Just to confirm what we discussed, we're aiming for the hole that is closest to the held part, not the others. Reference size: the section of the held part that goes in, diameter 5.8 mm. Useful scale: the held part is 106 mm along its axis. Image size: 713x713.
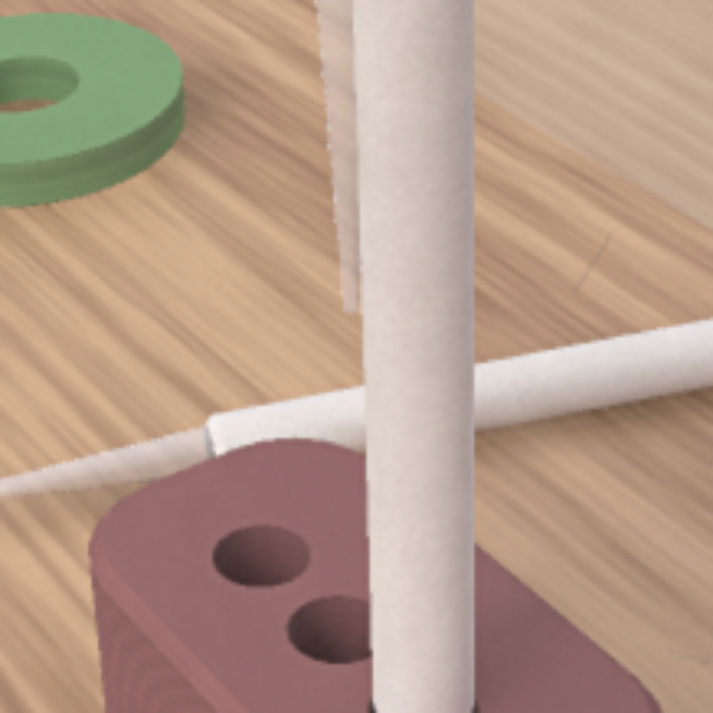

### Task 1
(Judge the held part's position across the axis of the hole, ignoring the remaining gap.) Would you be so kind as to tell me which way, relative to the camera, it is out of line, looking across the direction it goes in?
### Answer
Away from the camera
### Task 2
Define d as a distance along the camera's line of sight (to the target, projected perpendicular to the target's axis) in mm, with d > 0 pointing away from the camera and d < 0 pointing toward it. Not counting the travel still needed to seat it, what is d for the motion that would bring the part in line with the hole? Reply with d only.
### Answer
-3.4
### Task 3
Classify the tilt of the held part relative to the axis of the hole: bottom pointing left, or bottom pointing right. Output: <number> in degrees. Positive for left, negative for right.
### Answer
1
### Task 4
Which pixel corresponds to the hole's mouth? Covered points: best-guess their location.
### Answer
[338, 629]
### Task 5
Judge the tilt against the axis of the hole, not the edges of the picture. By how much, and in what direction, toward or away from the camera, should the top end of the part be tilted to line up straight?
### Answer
5° toward the camera
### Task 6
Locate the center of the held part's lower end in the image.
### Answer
[351, 309]
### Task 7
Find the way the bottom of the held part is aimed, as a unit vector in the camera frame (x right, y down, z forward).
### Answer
[0.09, 0.90, 0.44]
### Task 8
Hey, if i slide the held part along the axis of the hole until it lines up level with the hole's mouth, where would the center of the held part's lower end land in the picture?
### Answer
[360, 603]
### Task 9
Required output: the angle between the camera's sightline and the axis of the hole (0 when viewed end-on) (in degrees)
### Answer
49
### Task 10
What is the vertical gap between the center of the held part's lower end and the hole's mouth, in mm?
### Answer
31.2
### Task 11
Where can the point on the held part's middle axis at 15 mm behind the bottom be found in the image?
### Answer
[348, 143]
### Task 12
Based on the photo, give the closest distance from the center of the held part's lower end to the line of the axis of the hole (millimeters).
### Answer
3.9
